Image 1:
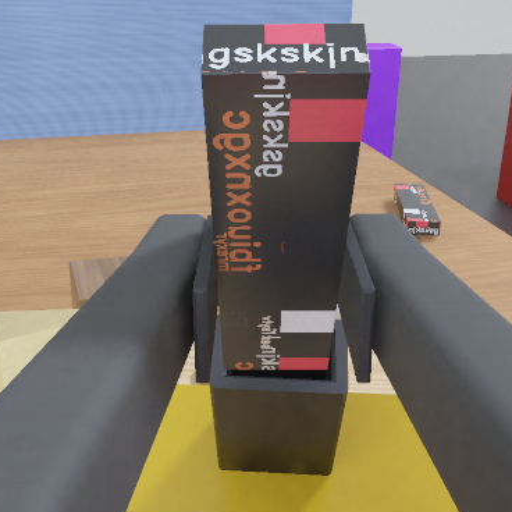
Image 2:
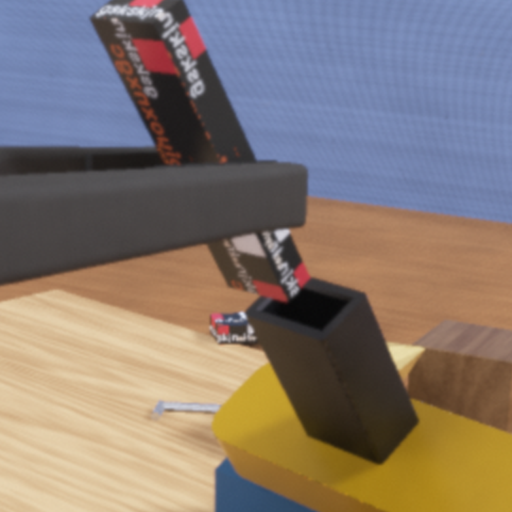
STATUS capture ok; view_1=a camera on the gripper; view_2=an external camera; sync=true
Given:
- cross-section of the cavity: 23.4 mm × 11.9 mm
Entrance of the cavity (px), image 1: (279, 352)
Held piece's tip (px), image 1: (275, 349)
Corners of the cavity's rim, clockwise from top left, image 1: (230, 327), (331, 332), (331, 378), (226, 373)
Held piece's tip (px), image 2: (268, 282)
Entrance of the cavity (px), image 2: (304, 303)
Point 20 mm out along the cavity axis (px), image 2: (276, 246)
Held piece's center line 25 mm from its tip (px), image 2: (231, 205)
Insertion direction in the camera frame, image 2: [0.31, 0.68, 0.67]
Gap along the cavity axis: 13 mm
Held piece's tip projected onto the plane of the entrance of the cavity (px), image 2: (286, 318)
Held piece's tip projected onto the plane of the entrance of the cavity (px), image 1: (274, 377)
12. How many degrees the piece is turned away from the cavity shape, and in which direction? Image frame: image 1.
3° counterclockwise
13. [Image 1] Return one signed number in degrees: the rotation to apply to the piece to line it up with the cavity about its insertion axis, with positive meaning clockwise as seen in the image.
3
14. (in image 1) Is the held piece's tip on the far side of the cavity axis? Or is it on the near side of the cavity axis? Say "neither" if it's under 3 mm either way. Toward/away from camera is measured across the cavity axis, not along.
Near side
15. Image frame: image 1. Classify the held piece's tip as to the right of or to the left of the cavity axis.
Left
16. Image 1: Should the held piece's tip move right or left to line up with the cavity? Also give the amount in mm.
1 mm right
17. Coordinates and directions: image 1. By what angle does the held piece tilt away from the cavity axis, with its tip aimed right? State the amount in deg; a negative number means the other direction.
0
